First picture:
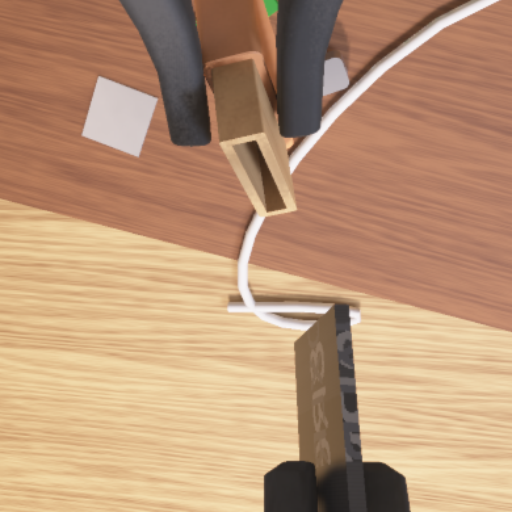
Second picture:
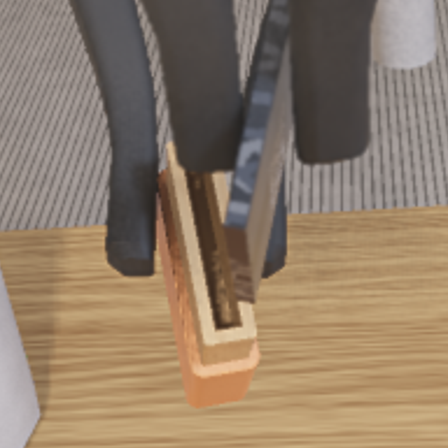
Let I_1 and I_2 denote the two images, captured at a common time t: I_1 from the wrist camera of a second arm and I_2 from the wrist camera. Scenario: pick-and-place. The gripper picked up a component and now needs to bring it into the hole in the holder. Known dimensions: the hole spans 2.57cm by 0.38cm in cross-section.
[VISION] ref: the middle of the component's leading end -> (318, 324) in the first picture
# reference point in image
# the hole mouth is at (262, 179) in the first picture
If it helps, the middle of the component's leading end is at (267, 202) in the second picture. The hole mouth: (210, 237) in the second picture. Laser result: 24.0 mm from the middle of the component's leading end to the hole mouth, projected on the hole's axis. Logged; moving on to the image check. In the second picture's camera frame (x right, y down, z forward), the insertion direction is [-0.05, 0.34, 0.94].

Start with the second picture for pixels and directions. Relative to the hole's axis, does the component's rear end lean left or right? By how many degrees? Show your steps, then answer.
Leading end at (267, 202)
30 mm back along its center line: (261, 109)
If it were straight, that would be at (294, 96)
The difference has a component of 30.1 px left
At about 10.92 px/mm, that's 30.1 / 10.92 = 2.8 mm
Its rear end leans asin(2.8 / 30) = 5° that way, so its leading end points right
Answer: 5° left
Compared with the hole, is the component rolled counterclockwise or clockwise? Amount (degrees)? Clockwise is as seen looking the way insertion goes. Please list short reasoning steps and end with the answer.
Across its leading end, its midline runs from (258, 201) to (276, 204)
Matched to the hole, that would run from (258, 204) to (275, 201)
So it's rolled about 23° clockwise
Answer: 23° clockwise
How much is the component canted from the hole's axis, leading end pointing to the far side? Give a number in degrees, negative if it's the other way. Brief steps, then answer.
If it were straight, the component would be seen about 20° from end-on
It's seen about 17° from end-on
Its rear end leans 20 - 17 = 3° to the near side, so its leading end points to the far side
Answer: +3
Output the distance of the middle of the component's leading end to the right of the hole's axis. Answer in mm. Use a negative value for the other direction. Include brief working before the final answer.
Leading end at (267, 202), hole at (210, 237)
Gap along the axis ≈ 24.0 mm
Pushed straight in, it lands at (251, 261)
Its miss has a component of 44.7 px right
Scale that way ≈ 7.48 px/mm
Offset = 44.7 / 7.48 = 6.0 mm
Answer: +6.0
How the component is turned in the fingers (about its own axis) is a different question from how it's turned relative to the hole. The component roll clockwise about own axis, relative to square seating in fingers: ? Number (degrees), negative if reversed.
+16
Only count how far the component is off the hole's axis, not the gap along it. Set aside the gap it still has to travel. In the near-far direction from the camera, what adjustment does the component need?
Move it farther from the camera.
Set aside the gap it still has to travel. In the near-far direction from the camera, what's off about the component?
It's too near the camera.
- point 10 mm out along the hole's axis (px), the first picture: (270, 235)
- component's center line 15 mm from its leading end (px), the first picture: (325, 430)
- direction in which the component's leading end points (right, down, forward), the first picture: [0.02, -0.89, 0.46]
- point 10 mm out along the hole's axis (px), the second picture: (214, 213)
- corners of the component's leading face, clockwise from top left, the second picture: (278, 105), (295, 108), (255, 304), (237, 301)
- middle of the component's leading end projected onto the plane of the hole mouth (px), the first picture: (294, 185)
